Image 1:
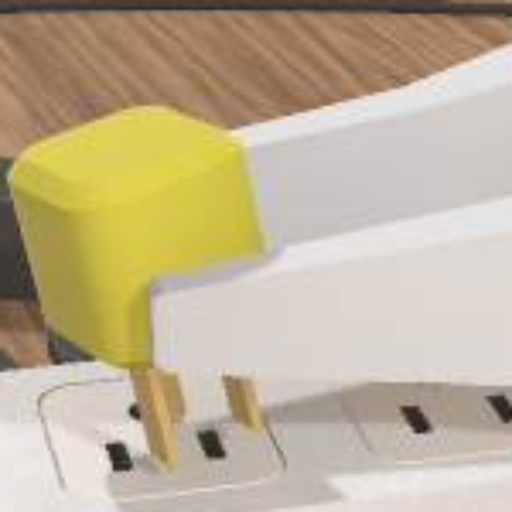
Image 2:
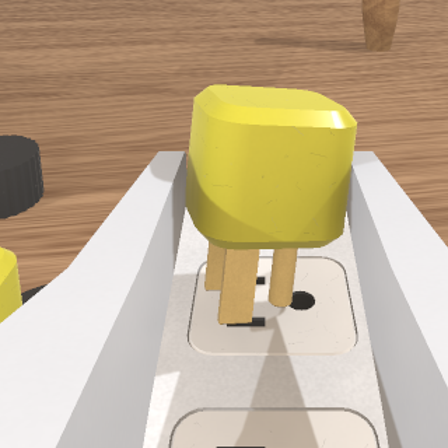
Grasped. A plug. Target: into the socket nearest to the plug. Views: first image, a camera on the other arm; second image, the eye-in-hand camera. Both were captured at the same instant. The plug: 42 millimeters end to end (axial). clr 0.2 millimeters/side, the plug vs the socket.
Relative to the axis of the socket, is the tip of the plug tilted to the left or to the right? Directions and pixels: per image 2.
left

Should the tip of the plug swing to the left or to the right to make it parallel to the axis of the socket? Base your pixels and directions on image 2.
right

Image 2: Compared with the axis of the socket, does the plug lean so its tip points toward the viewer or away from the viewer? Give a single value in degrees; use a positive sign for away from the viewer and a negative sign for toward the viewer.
-10.6

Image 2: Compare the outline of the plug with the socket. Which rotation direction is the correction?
Clockwise

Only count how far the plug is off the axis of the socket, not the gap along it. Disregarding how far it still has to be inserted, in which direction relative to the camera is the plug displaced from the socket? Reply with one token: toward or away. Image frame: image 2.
toward

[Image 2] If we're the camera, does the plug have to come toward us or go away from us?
away from us

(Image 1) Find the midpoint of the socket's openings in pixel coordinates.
[157, 431]

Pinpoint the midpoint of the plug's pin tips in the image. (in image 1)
[189, 430]

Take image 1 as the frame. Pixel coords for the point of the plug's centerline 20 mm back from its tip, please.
[156, 297]

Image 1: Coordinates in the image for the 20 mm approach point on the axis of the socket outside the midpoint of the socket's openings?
[154, 301]

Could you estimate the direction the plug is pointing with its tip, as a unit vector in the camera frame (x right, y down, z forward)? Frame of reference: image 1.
[0.22, 0.91, 0.35]

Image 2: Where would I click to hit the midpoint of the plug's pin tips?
[251, 304]

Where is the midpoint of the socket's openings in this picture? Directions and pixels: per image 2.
[272, 300]

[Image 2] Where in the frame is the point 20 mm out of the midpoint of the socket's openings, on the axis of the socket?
[272, 214]

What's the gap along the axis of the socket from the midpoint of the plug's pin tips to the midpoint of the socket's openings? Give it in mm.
2.0 mm

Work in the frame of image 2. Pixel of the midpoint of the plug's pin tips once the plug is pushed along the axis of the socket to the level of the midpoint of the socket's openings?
[251, 312]

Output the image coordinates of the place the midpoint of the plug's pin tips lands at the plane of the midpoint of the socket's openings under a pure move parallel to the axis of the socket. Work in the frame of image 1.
[190, 443]

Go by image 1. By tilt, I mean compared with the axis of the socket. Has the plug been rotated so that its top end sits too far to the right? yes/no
no

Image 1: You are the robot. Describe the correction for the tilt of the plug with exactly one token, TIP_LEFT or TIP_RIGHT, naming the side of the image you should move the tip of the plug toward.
TIP_LEFT
